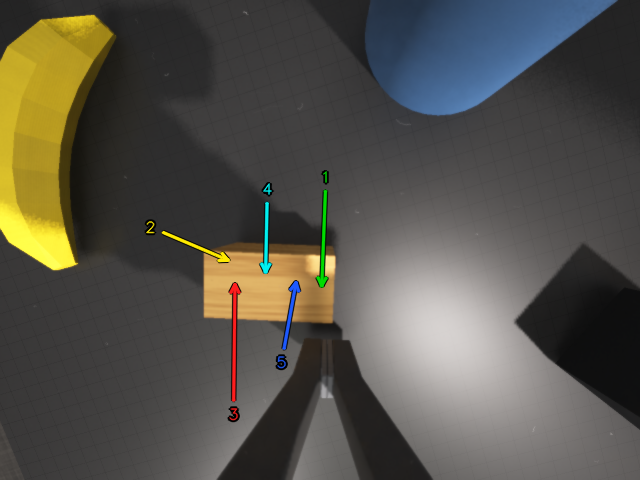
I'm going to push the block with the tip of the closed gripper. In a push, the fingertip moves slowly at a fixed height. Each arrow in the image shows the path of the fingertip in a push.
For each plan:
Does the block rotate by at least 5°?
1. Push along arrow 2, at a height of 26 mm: No
